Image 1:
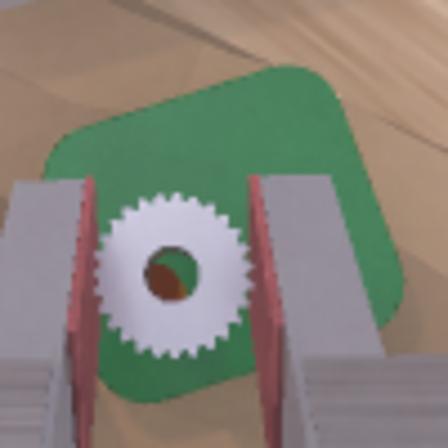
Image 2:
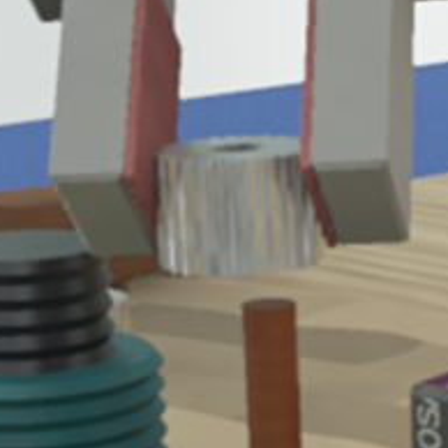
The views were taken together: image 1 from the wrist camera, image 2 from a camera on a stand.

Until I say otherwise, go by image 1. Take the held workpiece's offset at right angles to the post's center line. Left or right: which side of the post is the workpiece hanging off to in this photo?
right
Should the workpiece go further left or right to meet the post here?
left
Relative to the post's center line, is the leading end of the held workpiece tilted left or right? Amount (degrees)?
0°
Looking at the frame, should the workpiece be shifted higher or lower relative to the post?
Lower
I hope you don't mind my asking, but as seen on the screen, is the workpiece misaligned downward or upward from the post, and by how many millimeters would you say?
Upward, 1 mm
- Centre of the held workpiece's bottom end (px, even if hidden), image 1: [175, 278]
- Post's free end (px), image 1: [156, 287]
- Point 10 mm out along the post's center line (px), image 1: [153, 285]
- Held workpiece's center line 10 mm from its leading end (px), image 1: [173, 275]
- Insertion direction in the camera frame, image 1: [0.07, 0.26, 0.96]
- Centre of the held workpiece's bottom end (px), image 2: [242, 261]
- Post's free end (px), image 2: [268, 303]
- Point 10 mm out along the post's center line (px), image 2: [265, 234]
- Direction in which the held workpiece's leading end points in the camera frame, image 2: [0.04, 0.97, 0.25]
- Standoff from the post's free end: 6 mm
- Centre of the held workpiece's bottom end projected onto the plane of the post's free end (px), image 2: [244, 305]
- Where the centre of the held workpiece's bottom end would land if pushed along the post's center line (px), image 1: [176, 279]
